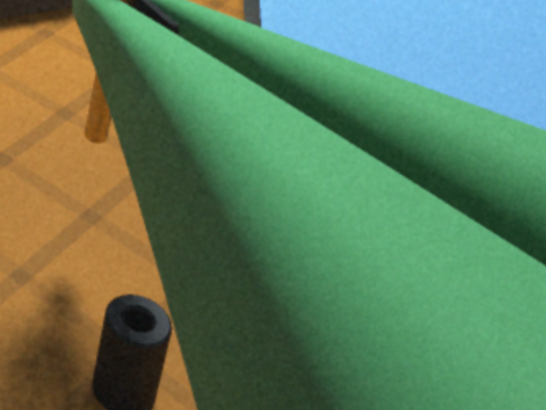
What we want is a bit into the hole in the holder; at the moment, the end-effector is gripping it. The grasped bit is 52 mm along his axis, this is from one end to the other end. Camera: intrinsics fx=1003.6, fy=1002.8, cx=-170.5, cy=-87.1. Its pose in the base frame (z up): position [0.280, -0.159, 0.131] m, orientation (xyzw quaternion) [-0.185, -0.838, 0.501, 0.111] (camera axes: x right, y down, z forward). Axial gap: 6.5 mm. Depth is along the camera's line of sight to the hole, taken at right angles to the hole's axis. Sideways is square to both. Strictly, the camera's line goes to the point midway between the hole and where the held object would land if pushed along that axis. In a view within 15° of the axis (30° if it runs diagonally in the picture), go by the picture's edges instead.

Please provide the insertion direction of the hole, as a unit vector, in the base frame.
[0.00, 0.00, -1.00]
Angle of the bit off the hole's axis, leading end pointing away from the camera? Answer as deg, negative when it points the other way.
-2
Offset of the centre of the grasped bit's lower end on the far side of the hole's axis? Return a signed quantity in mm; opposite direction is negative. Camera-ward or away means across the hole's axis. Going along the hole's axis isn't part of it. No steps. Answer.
28
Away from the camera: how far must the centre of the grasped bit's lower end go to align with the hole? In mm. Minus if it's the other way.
-28
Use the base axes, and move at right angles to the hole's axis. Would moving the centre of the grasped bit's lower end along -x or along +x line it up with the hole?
+x
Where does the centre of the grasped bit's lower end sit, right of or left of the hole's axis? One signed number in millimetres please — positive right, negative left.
-11
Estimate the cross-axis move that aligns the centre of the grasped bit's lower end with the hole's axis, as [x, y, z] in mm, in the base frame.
[12.8, 27.3, 0.0]
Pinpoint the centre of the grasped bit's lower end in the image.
(95, 137)
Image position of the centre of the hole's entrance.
(138, 318)
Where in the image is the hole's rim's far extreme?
(140, 307)
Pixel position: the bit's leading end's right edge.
(106, 140)
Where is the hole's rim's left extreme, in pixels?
(124, 314)
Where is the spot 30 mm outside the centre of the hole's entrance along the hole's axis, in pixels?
(173, 153)
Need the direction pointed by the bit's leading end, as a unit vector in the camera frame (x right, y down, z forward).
[-0.03, 0.89, 0.46]
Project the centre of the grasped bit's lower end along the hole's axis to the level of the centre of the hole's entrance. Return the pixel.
(90, 167)
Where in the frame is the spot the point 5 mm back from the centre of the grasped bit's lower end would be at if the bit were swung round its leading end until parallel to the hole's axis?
(99, 113)
